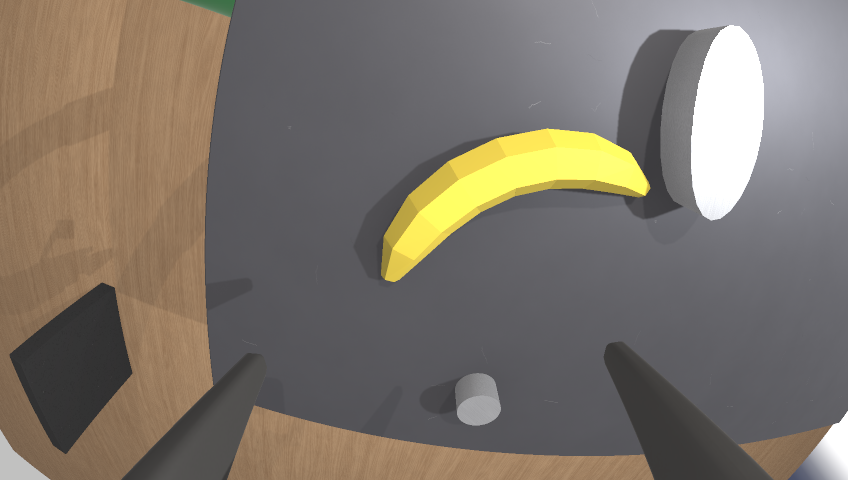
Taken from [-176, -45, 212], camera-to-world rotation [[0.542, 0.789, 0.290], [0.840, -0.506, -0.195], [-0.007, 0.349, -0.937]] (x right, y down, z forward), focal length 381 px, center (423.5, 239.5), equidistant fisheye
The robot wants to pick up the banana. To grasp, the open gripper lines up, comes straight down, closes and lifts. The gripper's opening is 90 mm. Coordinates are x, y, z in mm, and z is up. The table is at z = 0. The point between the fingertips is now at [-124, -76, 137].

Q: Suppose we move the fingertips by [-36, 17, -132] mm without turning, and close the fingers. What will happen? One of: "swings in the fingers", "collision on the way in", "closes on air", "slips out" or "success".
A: collision on the way in

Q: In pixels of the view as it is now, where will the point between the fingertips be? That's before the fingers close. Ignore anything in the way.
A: [421, 142]

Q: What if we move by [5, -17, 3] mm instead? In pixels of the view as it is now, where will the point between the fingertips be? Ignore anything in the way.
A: [390, 408]

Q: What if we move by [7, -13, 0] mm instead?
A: [409, 401]

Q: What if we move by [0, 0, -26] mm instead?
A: [433, 311]

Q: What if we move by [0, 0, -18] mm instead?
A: [434, 325]

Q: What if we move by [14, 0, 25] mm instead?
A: [470, 473]

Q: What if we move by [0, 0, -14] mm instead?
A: [434, 334]

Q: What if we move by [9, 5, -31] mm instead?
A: [462, 316]

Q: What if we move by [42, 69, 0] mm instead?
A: [705, 336]
